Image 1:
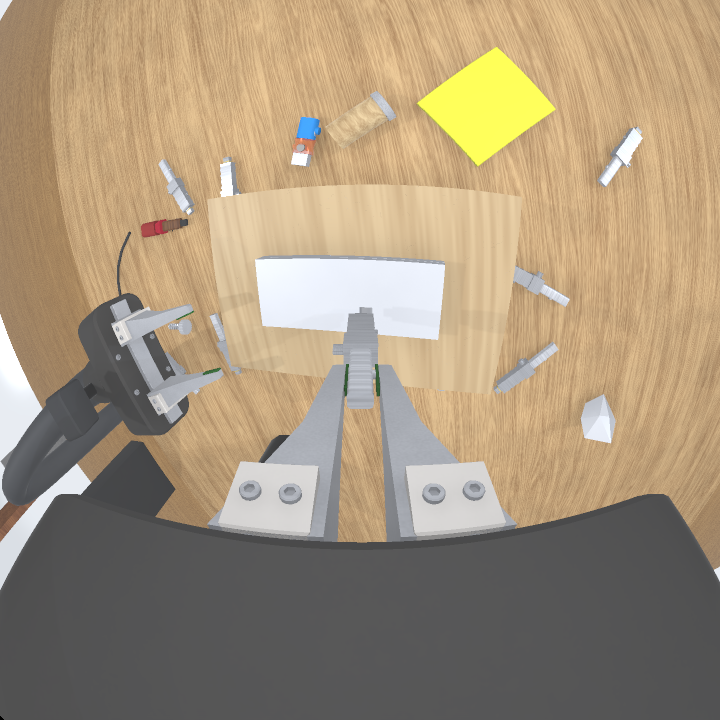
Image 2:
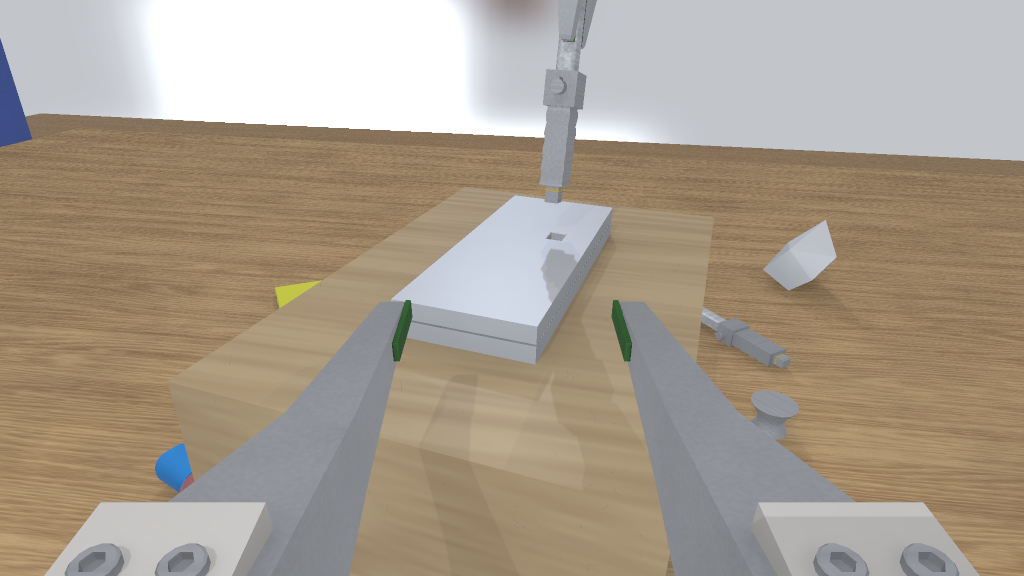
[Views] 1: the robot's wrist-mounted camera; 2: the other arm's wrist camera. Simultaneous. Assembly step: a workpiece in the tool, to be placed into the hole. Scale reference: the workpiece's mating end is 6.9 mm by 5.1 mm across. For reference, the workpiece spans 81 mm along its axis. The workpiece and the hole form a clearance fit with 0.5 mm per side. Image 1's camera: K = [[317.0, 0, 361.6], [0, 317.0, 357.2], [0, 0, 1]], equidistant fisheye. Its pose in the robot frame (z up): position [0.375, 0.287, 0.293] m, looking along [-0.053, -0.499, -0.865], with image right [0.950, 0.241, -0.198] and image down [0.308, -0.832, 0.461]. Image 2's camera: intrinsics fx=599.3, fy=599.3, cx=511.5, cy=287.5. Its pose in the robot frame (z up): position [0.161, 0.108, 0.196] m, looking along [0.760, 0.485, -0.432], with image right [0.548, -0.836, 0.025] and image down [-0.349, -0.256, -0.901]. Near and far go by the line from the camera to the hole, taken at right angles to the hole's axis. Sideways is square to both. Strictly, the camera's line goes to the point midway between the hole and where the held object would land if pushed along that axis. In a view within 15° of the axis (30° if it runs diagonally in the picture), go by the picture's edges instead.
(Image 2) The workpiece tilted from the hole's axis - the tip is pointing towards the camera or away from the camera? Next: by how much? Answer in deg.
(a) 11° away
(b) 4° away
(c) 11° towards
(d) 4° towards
c
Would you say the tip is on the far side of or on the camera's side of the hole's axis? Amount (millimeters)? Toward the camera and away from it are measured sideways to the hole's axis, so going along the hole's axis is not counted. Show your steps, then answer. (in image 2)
Image 2: tip at [553, 202], hole at [556, 236]
Image 1: tip at [361, 317], hole at [365, 312]
Let g be the gap along the axis, d the offset away from image 2's camera, and s the offset to the right in image 2
s ≈ -2.0 mm
In image 2 it looks 13.1 mm out along the axis: 0.94 g + 0.35 d = 13.1
In image 1 it looks 3.6 mm out along the axis: 0.38 g - 0.61 d + 0.69 s = 3.6
Solving: g = 13.8 mm, d = 0.4 mm
=> 0.4 mm to the far side
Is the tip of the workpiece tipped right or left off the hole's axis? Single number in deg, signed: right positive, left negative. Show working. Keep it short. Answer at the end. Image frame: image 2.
Tip at [553, 202]
50 mm back along its center line: [567, 65]
If it were straight, that would be at [560, 65]
The difference has a component of 6.9 px right
At about 2.79 px/mm, that's 6.9 / 2.79 = 2.5 mm
Its tail end leans asin(2.5 / 50) = 3° that way, so its tip points left
=> -3
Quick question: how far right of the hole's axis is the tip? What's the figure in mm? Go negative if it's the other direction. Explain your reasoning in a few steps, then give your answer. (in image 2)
Tip at [553, 202], hole at [556, 236]
Gap along the axis ≈ 13.8 mm
Pushed straight in, it lands at [551, 235]
Its miss has a component of 5.2 px left
Scale that way ≈ 2.52 px/mm
Offset = 5.2 / 2.52 = 2.1 mm
=> -2.1
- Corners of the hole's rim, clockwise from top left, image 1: [359, 307], [371, 308], [371, 317], [359, 316]
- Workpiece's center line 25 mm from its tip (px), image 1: [360, 334]
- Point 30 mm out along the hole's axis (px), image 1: [354, 331]
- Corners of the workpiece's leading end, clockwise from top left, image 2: [544, 202], [549, 200], [561, 202], [557, 203]
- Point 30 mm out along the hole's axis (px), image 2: [560, 161]
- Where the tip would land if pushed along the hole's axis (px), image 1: [365, 309]
